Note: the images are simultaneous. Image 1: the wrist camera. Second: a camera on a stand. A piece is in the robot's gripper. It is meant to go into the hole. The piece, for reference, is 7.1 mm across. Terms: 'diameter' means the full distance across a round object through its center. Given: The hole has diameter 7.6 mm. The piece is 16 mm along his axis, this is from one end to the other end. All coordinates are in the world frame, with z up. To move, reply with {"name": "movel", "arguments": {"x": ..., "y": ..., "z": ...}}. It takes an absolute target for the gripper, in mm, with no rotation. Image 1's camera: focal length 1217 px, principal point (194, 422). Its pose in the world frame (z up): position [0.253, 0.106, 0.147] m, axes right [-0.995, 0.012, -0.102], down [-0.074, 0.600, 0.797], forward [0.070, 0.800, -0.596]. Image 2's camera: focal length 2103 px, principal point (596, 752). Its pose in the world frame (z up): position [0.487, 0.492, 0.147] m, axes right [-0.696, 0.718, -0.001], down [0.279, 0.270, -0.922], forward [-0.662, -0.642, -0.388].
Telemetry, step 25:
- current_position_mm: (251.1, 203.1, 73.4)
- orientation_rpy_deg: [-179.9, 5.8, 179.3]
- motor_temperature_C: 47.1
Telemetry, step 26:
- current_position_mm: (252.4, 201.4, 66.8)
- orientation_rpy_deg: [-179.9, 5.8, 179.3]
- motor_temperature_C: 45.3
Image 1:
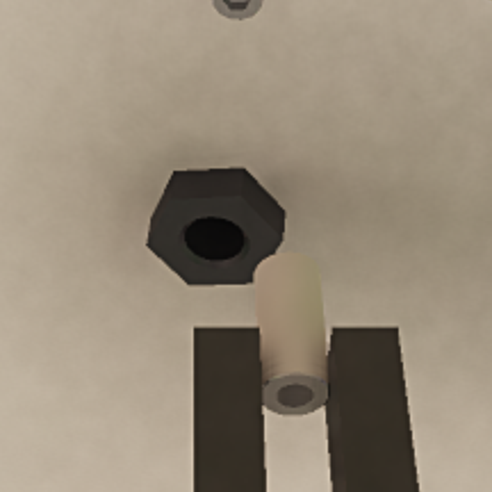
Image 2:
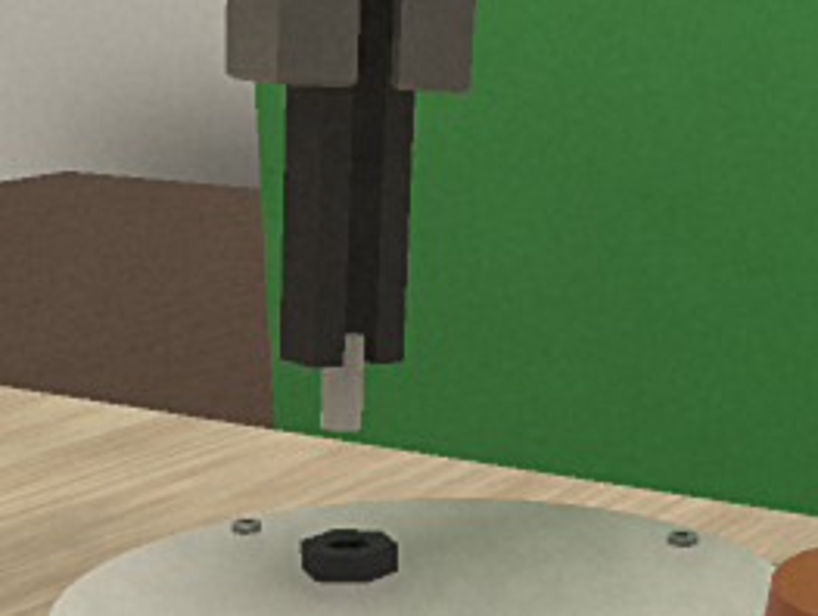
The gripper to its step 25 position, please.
{"name": "movel", "arguments": {"x": 251.1, "y": 203.1, "z": 73.4}}
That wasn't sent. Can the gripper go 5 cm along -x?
{"name": "movel", "arguments": {"x": 202.4, "y": 201.4, "z": 66.8}}
